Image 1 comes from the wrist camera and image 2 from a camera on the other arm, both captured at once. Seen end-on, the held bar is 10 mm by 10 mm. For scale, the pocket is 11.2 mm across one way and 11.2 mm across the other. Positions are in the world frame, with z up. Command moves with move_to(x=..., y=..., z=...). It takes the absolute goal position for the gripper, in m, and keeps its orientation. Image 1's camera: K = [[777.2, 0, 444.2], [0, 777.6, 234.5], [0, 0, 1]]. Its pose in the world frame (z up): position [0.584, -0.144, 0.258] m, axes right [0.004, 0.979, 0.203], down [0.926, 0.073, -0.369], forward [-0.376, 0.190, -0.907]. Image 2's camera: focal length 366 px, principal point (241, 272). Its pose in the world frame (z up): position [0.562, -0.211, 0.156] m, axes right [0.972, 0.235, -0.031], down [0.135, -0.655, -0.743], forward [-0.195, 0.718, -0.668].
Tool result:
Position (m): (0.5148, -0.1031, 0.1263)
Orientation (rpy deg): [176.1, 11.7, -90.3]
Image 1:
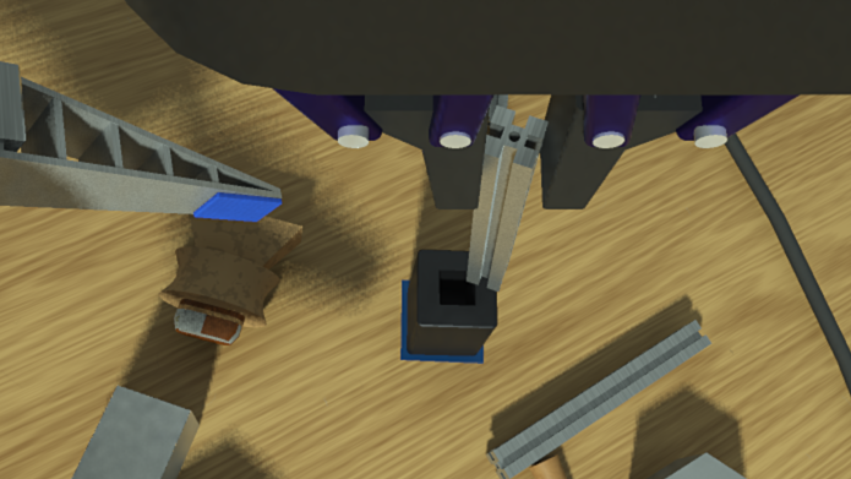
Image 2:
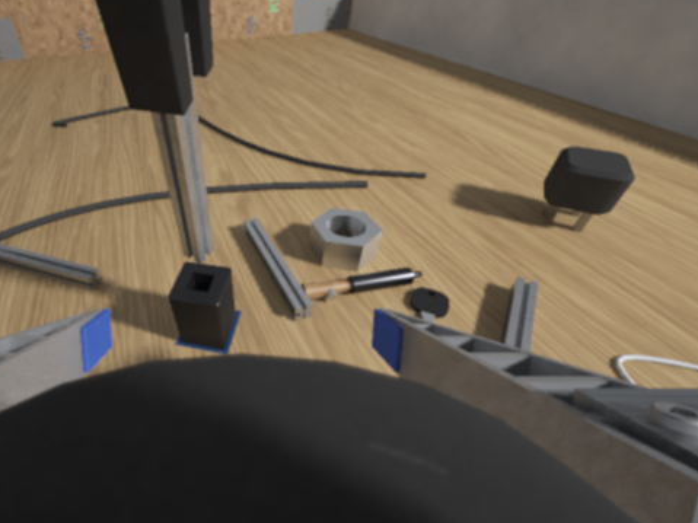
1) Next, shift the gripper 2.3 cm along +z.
move_to(x=0.5148, y=-0.1031, z=0.1493)
